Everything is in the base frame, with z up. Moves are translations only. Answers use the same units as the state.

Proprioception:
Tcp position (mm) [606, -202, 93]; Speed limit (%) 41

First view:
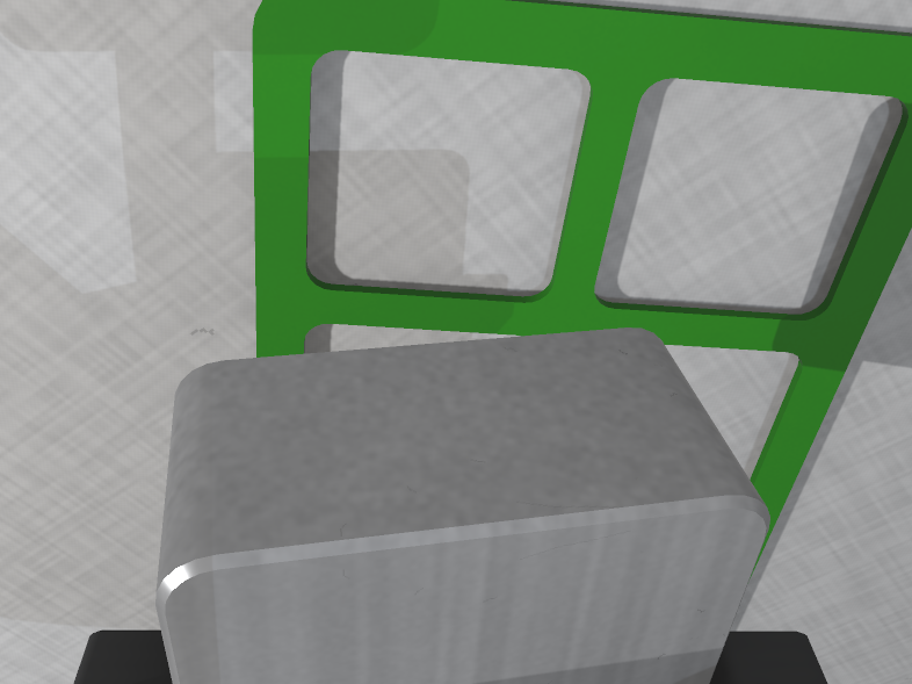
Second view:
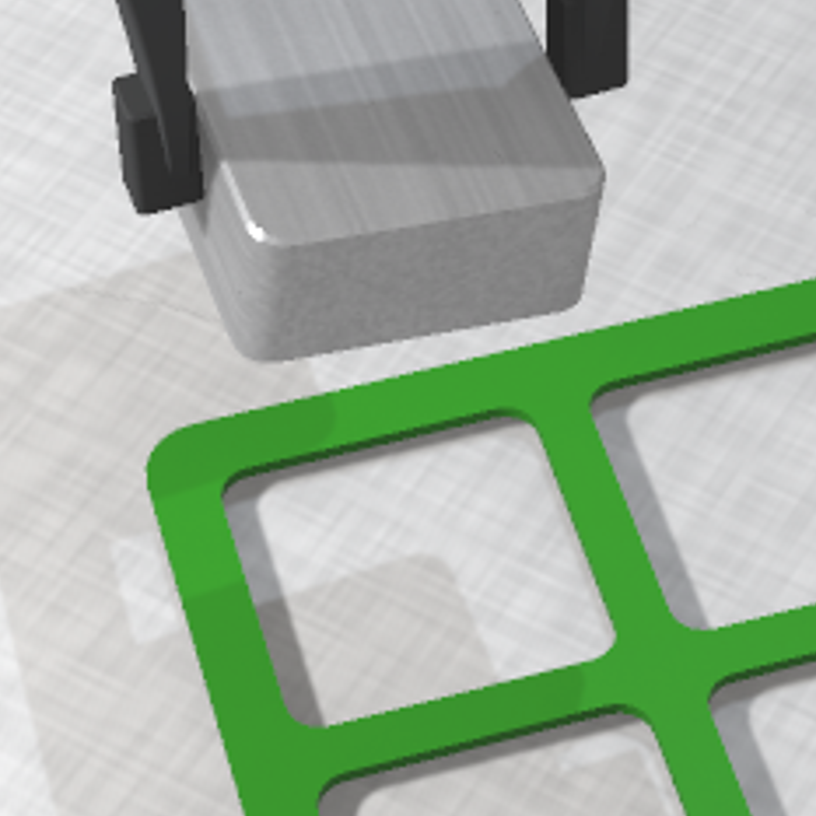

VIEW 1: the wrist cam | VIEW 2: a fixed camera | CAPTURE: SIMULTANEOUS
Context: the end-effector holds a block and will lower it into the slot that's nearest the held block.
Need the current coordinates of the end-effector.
[606, -202, 93]

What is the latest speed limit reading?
41%

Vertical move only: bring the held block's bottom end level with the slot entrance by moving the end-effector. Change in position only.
[0, 0, -73]
